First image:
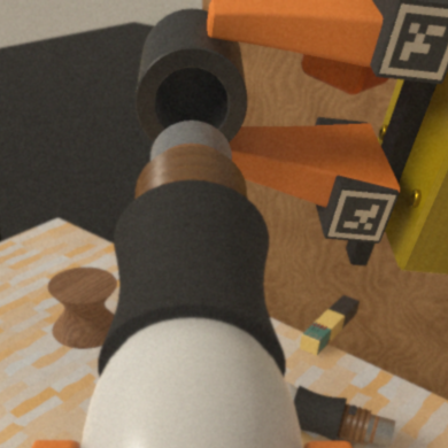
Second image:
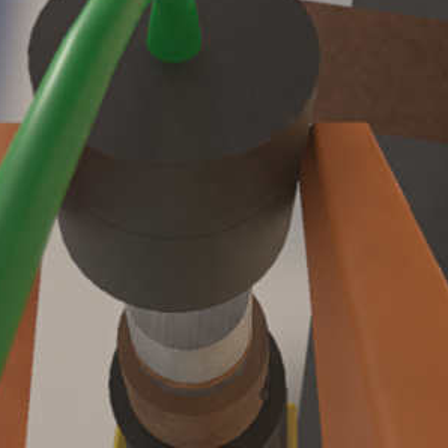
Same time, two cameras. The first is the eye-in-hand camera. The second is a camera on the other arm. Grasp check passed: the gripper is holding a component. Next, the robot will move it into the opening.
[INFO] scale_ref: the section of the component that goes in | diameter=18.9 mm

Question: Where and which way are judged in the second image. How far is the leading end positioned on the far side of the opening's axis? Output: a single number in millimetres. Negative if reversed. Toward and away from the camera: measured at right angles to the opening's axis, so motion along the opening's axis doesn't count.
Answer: -0.2

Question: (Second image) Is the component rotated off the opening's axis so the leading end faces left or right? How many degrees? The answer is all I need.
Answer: Left, 3°

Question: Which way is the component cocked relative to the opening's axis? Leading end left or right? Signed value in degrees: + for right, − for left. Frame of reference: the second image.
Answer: -3

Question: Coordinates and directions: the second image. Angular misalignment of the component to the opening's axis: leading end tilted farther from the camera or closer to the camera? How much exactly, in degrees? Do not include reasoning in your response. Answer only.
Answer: Farther, 1°

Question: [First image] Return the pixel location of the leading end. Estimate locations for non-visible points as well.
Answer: [191, 156]

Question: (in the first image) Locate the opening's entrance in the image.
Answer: [191, 105]

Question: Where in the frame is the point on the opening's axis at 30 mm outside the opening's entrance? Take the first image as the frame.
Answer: [191, 163]

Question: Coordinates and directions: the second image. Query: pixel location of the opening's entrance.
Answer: [174, 200]

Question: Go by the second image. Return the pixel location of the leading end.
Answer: [187, 288]

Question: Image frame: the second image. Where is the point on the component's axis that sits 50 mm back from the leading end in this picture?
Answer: [200, 412]

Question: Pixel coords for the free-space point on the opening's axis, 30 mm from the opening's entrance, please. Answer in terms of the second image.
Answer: [174, 306]

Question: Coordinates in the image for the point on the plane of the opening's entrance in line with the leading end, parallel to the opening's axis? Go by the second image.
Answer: [189, 202]

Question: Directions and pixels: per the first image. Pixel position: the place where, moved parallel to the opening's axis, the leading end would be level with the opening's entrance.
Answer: [191, 112]

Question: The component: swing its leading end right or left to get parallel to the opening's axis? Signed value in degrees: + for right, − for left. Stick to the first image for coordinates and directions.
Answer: 0

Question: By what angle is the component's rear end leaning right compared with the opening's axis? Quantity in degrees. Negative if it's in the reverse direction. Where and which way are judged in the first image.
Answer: 0
